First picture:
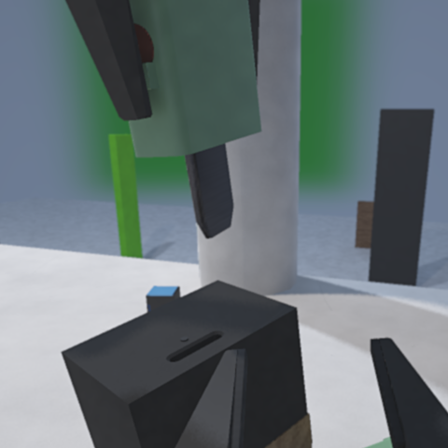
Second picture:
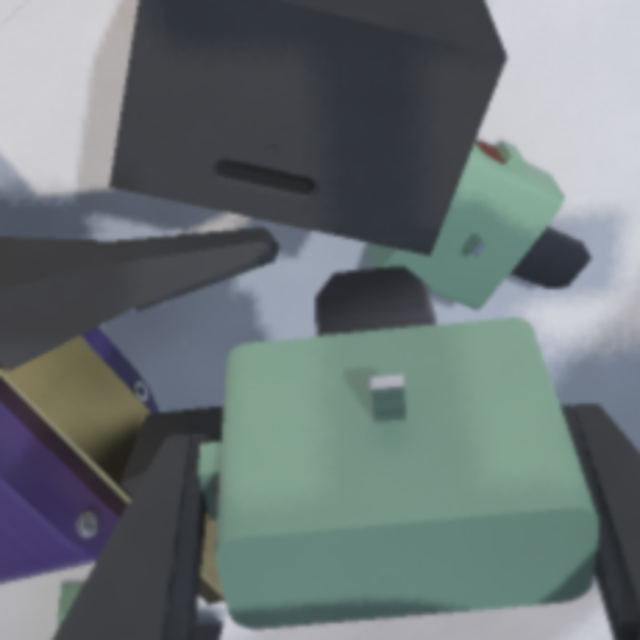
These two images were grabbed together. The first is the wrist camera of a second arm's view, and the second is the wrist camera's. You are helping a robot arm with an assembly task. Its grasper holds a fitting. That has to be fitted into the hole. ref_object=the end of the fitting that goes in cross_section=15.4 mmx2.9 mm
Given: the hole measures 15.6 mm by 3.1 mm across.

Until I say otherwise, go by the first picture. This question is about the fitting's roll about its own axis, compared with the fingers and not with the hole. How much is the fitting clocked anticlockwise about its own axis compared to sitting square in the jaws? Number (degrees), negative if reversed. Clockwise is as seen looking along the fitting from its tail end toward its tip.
0
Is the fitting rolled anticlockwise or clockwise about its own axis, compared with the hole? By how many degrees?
anticlockwise, 20 degrees
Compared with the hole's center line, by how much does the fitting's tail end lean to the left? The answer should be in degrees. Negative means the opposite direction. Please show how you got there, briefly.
Tip at (218, 232)
30 mm back along its center line: (199, 104)
If it were straight, that would be at (197, 104)
The difference has a component of 1.9 px to the right
At about 4.47 px/mm, that's 1.9 / 4.47 = 0.4 mm
Its tail end leans asin(0.4 / 30) = 1° that way, so its tip points to the left
Final answer: -1
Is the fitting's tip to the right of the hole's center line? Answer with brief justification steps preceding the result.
Tip at (218, 232), hole at (196, 345)
Gap along the axis ≈ 24.9 mm
Pushed straight in, it lands at (233, 318)
Its miss has a component of 41.1 px to the right
Scale that way ≈ 3.86 px/mm
Offset = 41.1 / 3.86 = 10.6 mm
Final answer: yes
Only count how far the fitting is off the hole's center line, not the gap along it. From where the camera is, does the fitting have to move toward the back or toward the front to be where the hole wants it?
front
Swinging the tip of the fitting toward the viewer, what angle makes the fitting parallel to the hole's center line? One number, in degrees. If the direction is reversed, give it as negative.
-1
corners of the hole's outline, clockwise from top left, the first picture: (167, 357), (216, 331), (223, 334), (174, 361)
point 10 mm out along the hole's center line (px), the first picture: (188, 310)
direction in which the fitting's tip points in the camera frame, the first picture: [0.10, 0.91, 0.41]
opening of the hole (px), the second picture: (265, 179)
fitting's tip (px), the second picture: (369, 274)
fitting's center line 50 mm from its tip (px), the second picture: (406, 564)
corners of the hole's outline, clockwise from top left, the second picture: (218, 159), (315, 181), (310, 198), (214, 177)
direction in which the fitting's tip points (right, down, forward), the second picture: [-0.03, -0.60, 0.80]
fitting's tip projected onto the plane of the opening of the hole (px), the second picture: (361, 183)
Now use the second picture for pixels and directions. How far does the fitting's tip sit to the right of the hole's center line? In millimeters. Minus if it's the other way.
14.9
